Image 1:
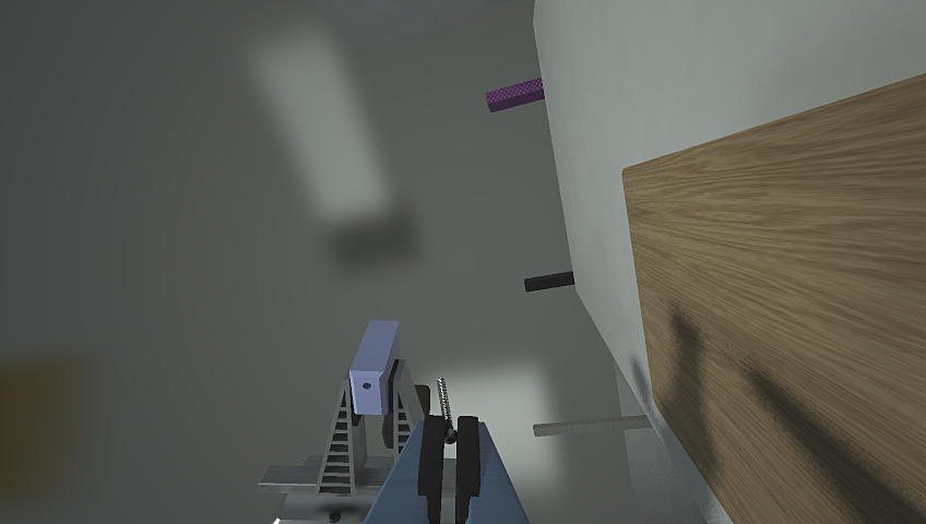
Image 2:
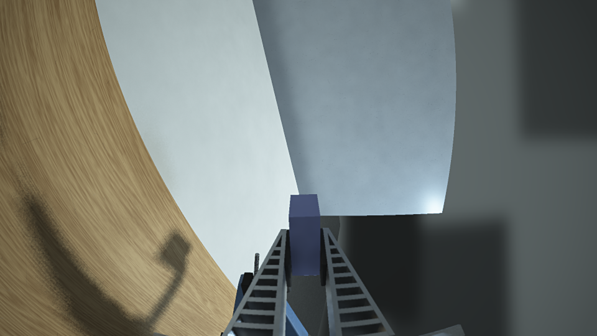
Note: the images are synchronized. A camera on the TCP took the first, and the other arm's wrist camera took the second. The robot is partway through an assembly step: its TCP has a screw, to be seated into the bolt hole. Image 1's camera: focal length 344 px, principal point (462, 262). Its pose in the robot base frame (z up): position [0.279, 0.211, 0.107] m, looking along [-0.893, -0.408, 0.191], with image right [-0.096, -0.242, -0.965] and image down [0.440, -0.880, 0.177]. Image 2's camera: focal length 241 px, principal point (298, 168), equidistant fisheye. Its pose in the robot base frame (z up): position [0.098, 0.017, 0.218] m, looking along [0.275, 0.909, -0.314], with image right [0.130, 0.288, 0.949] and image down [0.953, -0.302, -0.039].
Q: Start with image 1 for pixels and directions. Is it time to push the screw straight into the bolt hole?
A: Not yet. Swing the screw's back end 10.0° to the left and 2.5° away from the viewer, pivoting on its tip. Move the screw 27.2 mm to the left and 14.3 mm away from the viewer. Then guide it straight in.
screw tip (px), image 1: (440, 380)
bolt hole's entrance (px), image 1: (367, 386)
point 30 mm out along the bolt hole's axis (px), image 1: (343, 456)
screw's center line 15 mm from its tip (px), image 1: (446, 412)
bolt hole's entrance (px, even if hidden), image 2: (305, 256)
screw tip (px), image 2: (257, 254)
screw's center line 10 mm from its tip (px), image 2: (256, 265)
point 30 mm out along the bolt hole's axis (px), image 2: (306, 292)
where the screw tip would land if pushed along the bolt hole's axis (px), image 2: (256, 248)
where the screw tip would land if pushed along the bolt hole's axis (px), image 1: (441, 371)
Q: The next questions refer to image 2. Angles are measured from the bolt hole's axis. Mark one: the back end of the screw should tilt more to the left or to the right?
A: right
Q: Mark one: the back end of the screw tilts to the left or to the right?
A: left
